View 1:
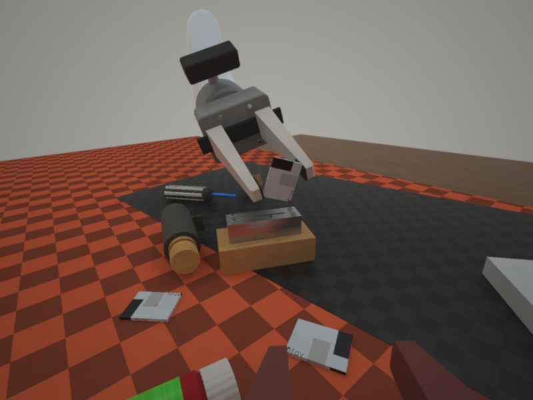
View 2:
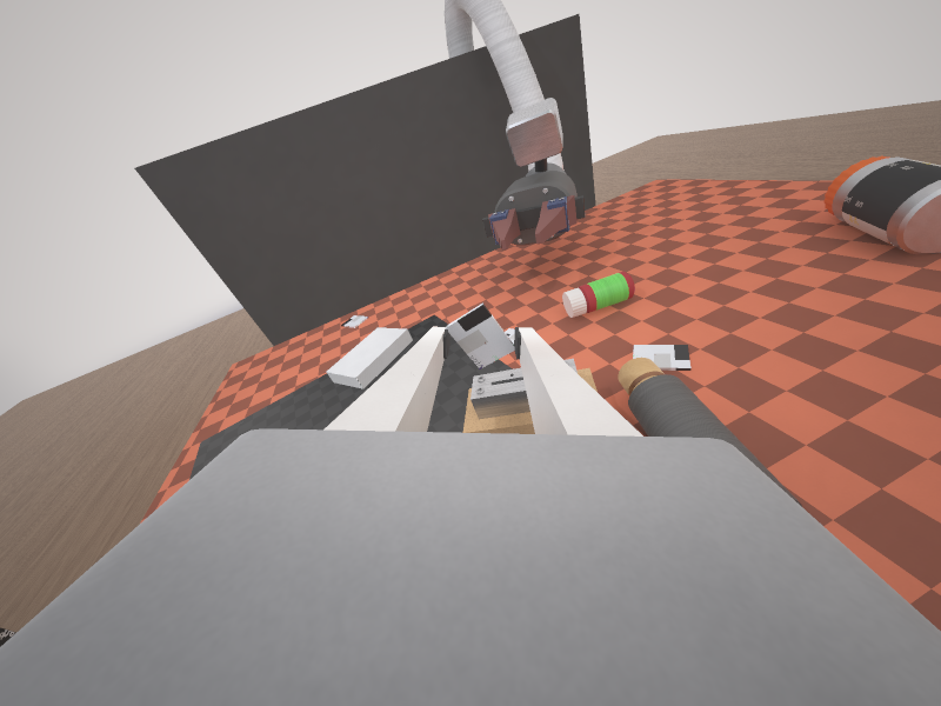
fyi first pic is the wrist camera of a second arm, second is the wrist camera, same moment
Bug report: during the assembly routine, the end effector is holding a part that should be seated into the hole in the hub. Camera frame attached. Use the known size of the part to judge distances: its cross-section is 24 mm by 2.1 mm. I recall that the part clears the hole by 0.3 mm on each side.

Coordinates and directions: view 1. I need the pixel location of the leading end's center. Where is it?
(276, 198)
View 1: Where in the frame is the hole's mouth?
(269, 214)
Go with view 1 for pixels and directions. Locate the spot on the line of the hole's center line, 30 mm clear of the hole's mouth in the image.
(268, 179)
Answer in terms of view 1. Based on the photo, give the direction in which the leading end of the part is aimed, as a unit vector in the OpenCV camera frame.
[-0.28, 0.91, 0.30]
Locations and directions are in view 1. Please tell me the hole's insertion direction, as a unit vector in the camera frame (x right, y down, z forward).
[0.04, 0.93, 0.36]
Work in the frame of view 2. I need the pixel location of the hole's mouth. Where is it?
(512, 380)
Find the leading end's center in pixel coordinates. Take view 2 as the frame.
(497, 358)
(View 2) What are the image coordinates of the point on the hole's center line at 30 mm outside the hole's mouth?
(498, 337)
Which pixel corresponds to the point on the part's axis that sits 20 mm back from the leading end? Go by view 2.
(477, 332)
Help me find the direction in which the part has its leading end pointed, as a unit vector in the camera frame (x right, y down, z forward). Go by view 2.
[0.58, 0.70, 0.42]
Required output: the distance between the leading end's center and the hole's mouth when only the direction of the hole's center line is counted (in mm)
14.3
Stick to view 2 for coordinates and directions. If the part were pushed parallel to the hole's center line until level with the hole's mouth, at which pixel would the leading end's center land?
(504, 378)
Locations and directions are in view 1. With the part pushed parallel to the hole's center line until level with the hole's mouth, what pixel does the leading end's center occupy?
(276, 215)
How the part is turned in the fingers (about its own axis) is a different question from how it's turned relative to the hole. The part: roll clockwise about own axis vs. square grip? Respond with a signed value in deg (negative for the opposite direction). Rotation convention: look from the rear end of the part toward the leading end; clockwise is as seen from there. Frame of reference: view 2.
+1
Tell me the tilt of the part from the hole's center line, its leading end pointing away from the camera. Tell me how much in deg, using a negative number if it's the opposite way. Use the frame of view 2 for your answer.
-5
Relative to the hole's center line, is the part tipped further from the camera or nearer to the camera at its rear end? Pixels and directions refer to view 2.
further
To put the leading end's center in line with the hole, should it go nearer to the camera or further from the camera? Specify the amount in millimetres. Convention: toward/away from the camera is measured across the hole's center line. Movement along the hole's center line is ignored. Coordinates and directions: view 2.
4.1 mm nearer
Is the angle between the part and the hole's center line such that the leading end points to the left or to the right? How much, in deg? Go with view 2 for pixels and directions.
18° right
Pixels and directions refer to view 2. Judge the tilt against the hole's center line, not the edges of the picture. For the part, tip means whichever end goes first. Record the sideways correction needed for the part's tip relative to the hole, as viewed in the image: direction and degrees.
Left, 18°
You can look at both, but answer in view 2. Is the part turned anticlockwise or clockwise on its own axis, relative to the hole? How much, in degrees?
3° anticlockwise
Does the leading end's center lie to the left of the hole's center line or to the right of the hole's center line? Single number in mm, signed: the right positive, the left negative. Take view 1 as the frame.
+5.4
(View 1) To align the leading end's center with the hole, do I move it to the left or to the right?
left
